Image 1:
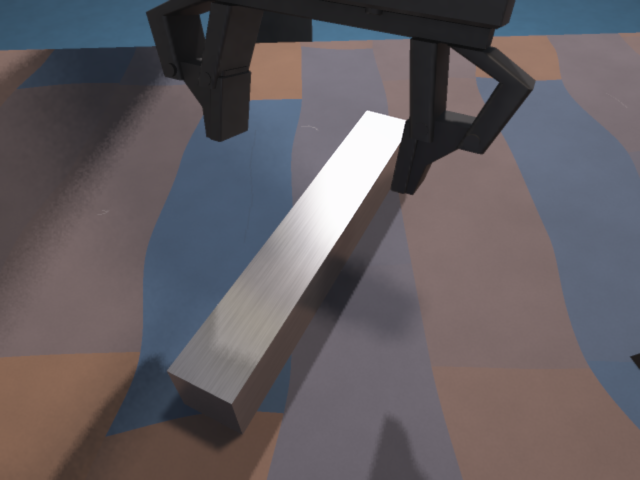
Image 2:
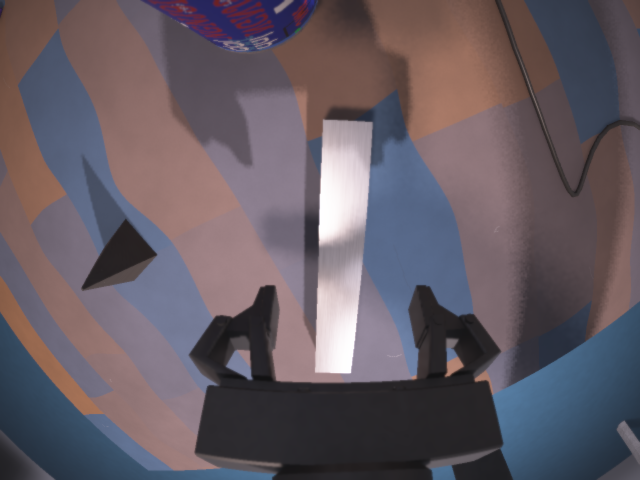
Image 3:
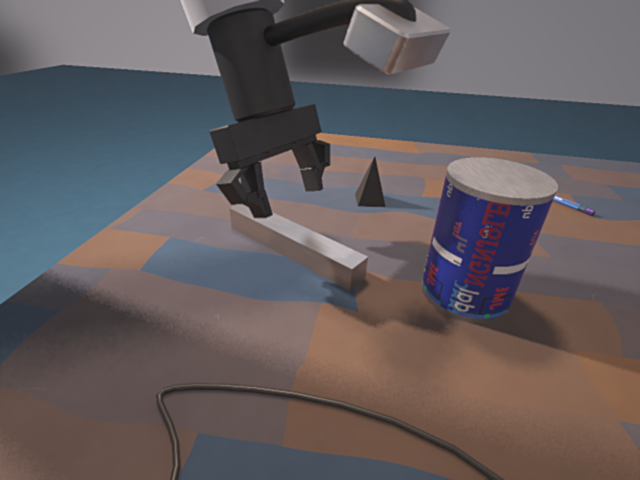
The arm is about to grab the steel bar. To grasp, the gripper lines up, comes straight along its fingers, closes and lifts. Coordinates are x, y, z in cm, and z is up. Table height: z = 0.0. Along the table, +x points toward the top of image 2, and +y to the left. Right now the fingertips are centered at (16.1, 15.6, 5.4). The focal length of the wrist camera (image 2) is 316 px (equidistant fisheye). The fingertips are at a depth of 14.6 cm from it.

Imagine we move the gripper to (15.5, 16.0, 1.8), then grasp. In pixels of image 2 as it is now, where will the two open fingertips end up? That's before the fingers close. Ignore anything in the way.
(280, 273) and (389, 273)

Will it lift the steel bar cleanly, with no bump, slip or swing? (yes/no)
yes
